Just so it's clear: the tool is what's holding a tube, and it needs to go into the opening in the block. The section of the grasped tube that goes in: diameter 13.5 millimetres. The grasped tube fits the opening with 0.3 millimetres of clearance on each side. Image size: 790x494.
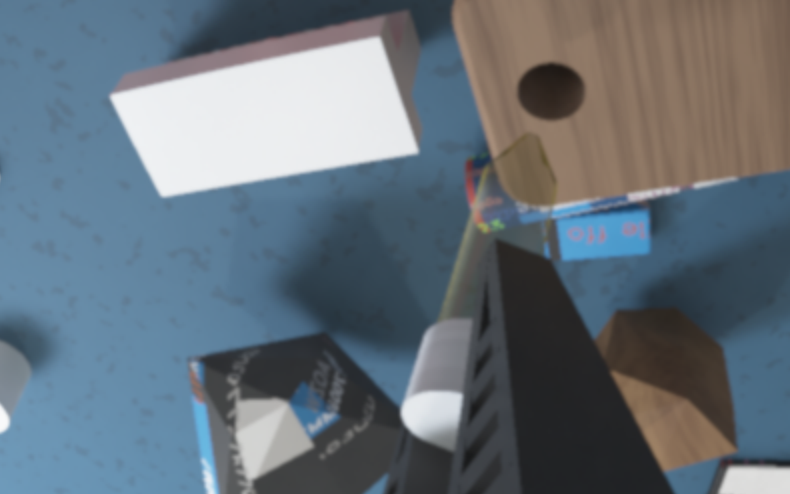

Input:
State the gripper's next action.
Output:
Swing the tube's tail end 9° to the right and 6° nearer to the camera, pivoting on its tip. Shift the tube 4 mm to the right and 1 mm further from the camera. Then slide it straight in.
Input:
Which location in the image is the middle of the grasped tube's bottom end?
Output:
(531, 139)
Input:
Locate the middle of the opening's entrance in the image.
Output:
(551, 92)
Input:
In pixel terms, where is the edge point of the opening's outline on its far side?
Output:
(550, 120)
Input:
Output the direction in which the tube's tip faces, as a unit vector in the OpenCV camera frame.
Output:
[0.20, -0.69, 0.69]
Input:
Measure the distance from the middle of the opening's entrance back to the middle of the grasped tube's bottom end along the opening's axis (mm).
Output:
18
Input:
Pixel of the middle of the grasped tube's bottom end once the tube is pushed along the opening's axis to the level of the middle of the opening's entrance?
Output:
(532, 88)
